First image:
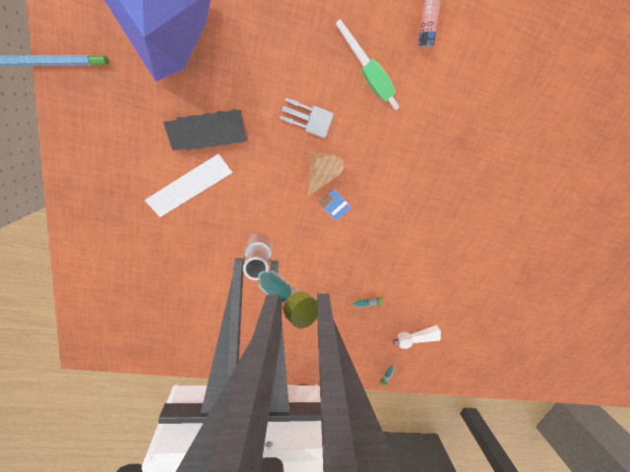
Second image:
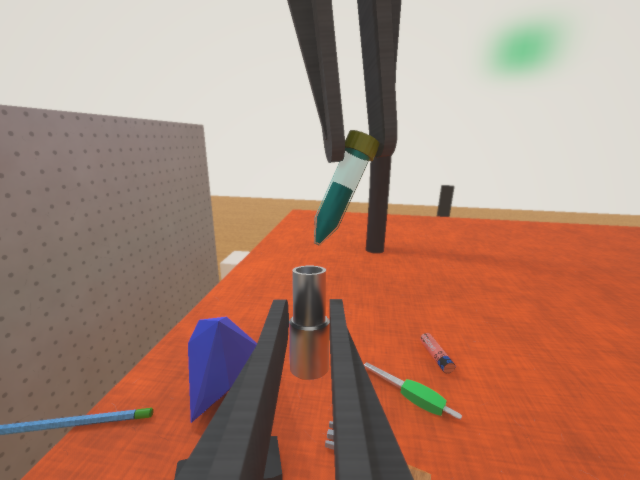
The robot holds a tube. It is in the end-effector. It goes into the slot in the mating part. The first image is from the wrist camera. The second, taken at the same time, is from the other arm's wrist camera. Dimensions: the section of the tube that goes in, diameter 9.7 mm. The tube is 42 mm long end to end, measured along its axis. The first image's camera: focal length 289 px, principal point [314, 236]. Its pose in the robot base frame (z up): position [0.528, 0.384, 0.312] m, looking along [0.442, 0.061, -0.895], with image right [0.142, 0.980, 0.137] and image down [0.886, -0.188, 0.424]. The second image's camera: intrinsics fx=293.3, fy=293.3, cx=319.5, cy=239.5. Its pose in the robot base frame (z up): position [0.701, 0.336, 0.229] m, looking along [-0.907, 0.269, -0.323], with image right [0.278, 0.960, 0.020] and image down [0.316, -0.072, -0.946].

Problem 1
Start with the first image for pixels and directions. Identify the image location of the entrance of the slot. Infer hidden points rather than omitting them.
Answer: [255, 268]

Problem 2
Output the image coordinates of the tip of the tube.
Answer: [261, 274]

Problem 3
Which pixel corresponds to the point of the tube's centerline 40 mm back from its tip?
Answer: [302, 310]

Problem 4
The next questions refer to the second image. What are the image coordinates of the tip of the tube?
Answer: [316, 244]

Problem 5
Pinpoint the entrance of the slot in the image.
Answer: [309, 269]

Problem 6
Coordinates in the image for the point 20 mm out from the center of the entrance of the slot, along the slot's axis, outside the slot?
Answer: [309, 216]

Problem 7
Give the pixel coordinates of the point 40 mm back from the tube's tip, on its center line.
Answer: [361, 144]

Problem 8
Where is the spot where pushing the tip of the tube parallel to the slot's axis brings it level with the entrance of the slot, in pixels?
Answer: [316, 268]

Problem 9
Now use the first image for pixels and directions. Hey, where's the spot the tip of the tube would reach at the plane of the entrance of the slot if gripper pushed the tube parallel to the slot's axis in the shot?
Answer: [261, 266]

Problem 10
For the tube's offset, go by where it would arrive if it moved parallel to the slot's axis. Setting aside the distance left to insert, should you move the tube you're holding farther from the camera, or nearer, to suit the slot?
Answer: Farther

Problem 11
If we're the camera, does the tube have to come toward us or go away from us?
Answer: away from us

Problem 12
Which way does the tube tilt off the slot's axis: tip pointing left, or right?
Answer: Left

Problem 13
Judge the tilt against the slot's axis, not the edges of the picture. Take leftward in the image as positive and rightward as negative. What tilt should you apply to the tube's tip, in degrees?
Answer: -23.7°

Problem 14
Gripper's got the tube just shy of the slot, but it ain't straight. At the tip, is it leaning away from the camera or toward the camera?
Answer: Away

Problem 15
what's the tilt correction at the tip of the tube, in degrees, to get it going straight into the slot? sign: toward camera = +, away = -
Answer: +4.6°

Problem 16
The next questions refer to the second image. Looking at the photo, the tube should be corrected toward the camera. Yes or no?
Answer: Yes

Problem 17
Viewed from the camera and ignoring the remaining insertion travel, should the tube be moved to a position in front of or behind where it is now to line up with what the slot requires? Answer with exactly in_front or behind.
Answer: in_front
